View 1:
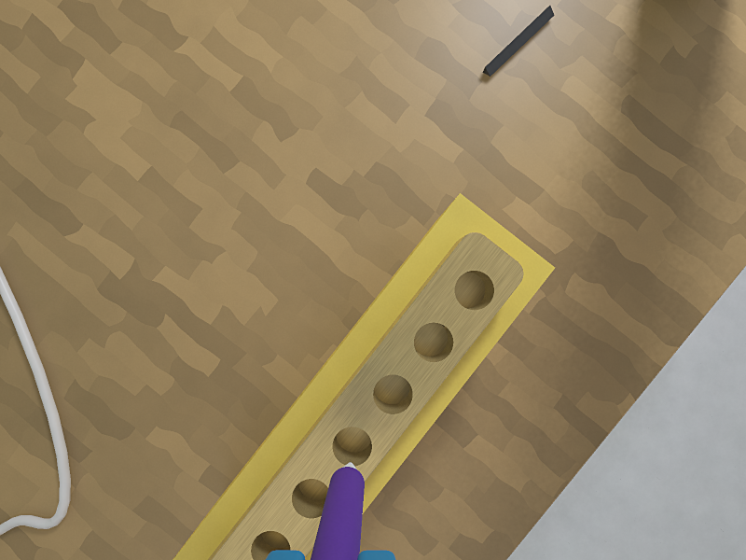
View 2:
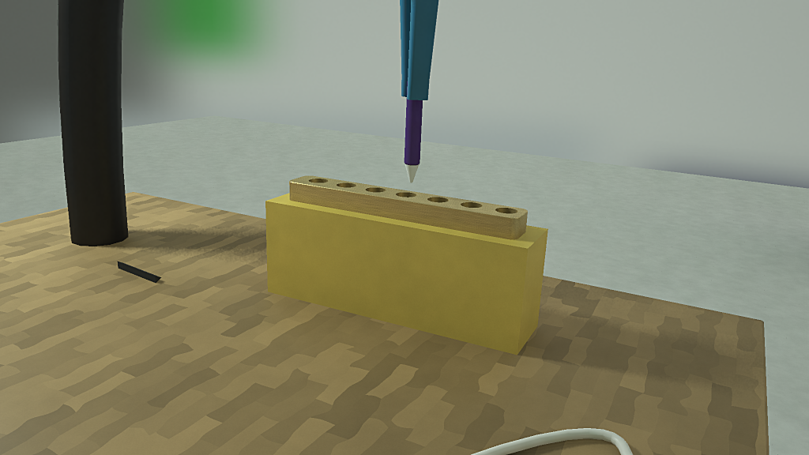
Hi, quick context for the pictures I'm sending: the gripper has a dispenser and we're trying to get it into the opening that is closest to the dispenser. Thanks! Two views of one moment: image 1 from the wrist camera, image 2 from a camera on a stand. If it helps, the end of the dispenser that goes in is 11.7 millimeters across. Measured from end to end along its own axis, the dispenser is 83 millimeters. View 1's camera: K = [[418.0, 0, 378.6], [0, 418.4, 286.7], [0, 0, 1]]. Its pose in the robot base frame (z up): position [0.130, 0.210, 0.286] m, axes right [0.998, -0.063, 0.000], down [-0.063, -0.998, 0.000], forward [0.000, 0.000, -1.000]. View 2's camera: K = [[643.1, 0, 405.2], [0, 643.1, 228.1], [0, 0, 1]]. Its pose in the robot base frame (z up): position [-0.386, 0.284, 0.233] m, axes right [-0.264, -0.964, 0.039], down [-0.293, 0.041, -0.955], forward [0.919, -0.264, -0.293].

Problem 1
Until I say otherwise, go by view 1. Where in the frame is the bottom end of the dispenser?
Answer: (350, 465)
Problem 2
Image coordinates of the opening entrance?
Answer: (352, 446)
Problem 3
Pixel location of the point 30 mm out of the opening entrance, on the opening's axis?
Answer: (346, 477)
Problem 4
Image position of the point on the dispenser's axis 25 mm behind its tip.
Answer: (345, 495)
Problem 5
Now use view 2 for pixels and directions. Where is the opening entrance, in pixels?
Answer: (406, 194)
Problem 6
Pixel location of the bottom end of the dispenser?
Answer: (411, 182)
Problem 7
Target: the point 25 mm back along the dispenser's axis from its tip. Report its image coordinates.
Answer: (412, 152)
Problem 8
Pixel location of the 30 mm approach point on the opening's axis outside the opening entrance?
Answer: (407, 159)
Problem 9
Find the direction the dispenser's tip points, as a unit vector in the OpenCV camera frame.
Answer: [-0.04, 0.96, 0.29]
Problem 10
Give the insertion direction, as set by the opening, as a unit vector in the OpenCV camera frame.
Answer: [-0.04, 0.96, 0.29]
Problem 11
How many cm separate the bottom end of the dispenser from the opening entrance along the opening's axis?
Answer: 1.0 cm
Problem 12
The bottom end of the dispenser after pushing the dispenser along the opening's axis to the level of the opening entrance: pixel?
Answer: (410, 194)
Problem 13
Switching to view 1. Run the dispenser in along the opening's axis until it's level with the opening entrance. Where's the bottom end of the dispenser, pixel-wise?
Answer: (351, 455)
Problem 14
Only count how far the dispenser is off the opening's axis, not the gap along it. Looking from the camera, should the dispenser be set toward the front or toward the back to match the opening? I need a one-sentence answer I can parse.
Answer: It should be set toward the front.
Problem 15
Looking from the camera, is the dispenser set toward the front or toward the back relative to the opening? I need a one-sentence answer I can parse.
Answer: It is set toward the back.
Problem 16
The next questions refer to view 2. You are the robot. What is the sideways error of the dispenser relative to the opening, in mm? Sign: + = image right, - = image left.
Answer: +4 mm
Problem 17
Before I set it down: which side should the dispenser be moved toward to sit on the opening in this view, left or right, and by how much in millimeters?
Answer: Left, 4 millimeters
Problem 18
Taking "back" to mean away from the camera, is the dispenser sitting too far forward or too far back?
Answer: too far back
